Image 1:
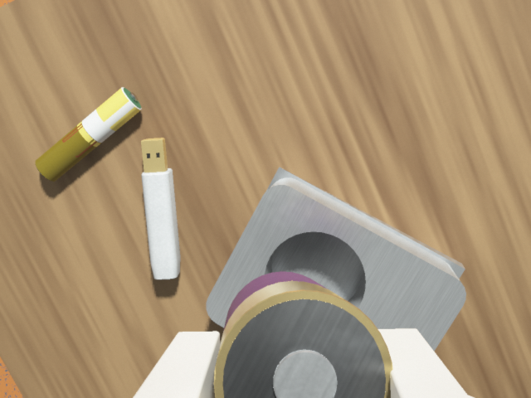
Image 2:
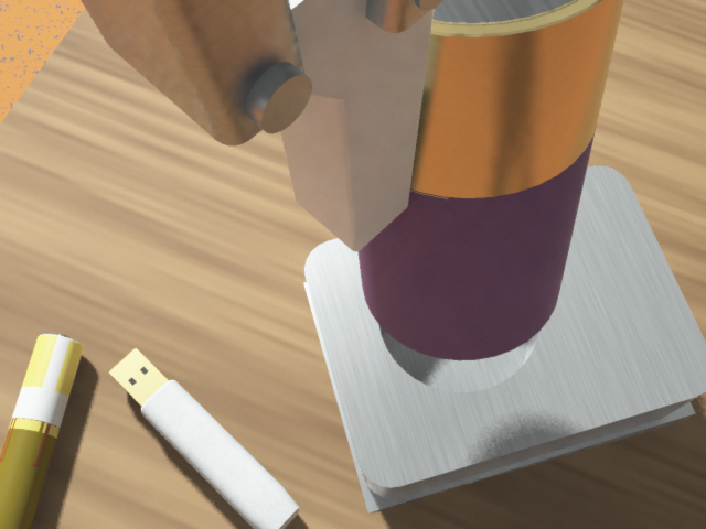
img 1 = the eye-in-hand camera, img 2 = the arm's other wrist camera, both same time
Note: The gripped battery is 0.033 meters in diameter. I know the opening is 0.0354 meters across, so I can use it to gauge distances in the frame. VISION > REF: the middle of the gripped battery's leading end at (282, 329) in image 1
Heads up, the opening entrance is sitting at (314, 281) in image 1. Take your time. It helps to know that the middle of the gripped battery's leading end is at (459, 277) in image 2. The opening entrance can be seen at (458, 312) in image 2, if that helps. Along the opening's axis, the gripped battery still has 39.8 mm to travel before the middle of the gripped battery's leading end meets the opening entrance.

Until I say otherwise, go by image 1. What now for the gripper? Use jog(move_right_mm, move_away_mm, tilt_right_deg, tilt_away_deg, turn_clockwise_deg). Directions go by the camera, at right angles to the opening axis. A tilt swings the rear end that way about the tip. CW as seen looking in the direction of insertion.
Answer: jog(6.0, -4.5, -7, 14, 0)
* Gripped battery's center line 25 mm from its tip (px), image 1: (289, 345)
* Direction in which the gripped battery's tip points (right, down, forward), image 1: [-0.04, 0.07, 1.00]
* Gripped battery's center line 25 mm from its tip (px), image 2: (464, 173)
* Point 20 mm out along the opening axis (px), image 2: (465, 280)
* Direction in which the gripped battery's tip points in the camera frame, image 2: [0.08, 0.61, 0.79]
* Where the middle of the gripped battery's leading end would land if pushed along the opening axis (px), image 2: (447, 343)
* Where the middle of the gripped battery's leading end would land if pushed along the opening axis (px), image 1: (294, 289)
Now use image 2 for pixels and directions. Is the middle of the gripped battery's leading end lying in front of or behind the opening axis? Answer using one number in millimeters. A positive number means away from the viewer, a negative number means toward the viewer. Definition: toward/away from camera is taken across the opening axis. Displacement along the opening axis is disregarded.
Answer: -7.4
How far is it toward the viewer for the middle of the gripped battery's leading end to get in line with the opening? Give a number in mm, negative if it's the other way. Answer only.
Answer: -7.4
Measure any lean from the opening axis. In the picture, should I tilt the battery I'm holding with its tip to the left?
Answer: Yes
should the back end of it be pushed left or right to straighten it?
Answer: right
